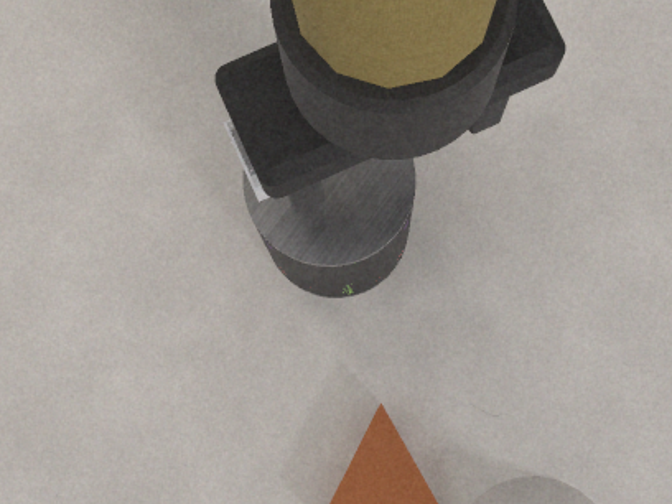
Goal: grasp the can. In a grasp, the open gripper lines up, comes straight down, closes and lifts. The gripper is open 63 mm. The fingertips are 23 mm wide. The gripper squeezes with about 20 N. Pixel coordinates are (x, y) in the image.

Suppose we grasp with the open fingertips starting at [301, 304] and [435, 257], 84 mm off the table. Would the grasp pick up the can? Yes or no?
No
